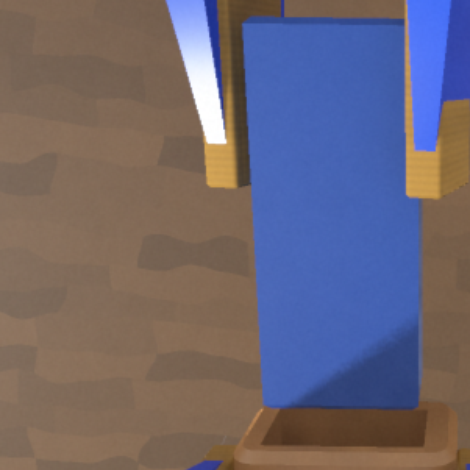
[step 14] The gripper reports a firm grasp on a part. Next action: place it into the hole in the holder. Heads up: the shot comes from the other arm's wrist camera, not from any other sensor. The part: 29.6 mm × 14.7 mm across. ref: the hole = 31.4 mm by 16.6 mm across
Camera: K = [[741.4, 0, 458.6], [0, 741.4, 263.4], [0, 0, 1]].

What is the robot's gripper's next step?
It's lined up and straight, so guide it straight in.

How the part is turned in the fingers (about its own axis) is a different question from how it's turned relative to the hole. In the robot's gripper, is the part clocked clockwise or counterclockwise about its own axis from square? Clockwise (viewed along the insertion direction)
Counterclockwise

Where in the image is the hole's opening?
[348, 426]

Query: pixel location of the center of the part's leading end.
[346, 395]

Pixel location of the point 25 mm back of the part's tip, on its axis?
[343, 275]

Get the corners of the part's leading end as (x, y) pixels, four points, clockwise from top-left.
[285, 382], [416, 384], [412, 409], [271, 407]

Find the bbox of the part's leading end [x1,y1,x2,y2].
[271, 382, 416, 409]

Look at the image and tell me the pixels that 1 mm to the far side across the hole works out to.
2.2

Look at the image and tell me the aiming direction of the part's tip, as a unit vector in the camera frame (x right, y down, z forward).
[-0.01, 0.97, 0.24]

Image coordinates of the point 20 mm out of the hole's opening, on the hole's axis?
[346, 333]

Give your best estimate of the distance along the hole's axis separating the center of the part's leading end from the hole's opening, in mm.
6.6 mm

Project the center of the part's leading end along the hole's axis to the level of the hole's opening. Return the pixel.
[347, 426]
